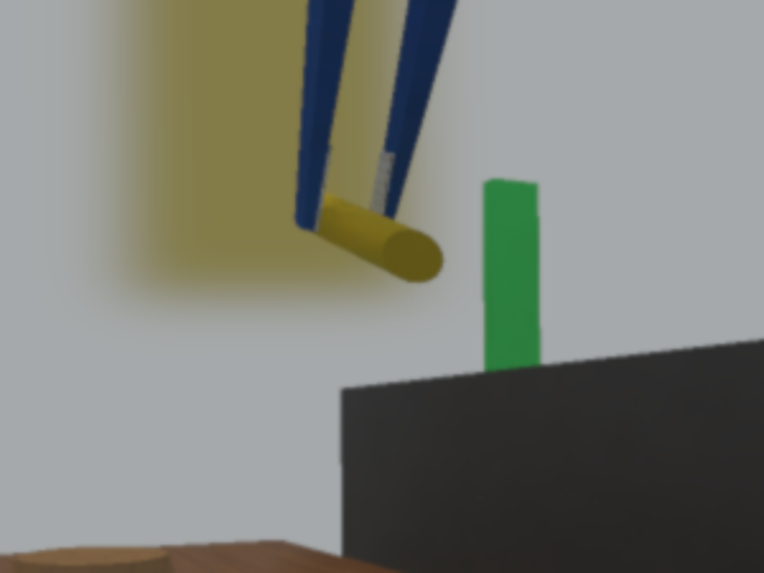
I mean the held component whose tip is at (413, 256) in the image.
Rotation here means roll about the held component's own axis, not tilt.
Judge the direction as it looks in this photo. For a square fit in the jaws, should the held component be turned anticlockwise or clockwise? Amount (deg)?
anticlockwise, 16.1 degrees
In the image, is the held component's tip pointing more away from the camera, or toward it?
toward
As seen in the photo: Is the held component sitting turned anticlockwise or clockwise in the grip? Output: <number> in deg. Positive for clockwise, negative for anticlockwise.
16.1
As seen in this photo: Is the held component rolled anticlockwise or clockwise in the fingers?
clockwise
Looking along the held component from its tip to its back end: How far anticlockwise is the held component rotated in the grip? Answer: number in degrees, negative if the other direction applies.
-16.1
